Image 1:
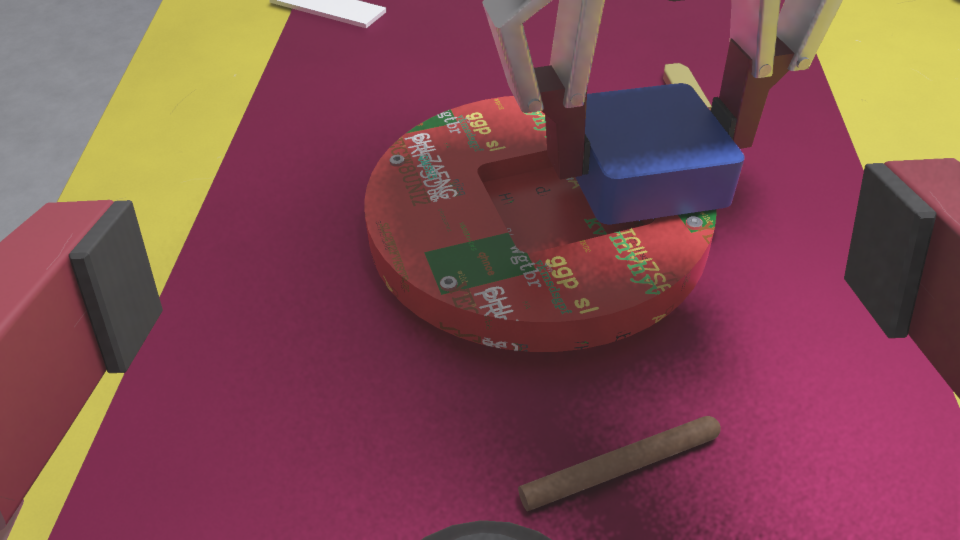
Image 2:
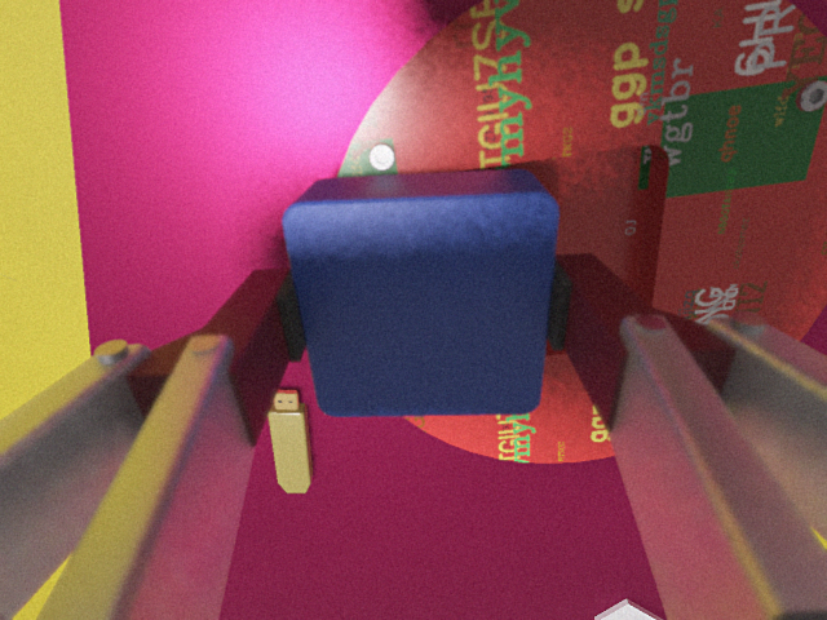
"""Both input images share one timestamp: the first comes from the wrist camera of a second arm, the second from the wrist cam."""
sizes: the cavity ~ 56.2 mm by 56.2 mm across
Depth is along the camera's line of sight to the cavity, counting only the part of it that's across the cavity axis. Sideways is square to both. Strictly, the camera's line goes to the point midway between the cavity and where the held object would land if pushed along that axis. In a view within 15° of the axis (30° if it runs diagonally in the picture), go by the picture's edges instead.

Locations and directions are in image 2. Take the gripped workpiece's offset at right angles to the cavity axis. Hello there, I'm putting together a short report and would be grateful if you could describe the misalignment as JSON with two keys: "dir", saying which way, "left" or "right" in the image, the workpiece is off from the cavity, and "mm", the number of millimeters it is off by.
{"dir": "left", "mm": 31.4}

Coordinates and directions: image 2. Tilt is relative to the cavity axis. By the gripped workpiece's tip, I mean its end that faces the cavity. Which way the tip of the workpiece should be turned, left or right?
It should be turned to the left.

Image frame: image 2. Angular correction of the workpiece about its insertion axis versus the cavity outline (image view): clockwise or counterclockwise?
counterclockwise

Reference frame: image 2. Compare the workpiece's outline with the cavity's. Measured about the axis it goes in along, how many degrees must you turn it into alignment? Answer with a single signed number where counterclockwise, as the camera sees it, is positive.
+5 degrees
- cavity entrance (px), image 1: x=563, y=192
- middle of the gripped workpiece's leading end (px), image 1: x=642, y=173
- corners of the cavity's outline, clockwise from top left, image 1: x=473, y=166, x=600, y=138, x=660, y=221, x=520, y=255
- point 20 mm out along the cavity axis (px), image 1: x=565, y=151
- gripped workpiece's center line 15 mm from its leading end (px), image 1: x=648, y=142
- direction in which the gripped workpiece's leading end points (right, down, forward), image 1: [-0.02, 0.72, 0.70]
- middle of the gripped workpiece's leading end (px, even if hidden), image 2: x=425, y=279
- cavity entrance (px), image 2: x=549, y=267
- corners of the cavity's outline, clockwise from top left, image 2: x=431, y=174, x=672, y=141, x=647, y=344, x=453, y=366
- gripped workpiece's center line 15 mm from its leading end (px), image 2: x=423, y=306
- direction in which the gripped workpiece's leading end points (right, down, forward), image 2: [0.04, -0.47, 0.88]
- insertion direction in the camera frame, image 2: [0.00, -0.47, 0.88]
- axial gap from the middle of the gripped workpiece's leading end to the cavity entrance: 0.0024 m
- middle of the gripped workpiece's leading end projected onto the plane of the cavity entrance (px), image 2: x=425, y=275
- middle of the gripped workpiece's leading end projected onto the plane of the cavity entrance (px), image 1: x=641, y=178
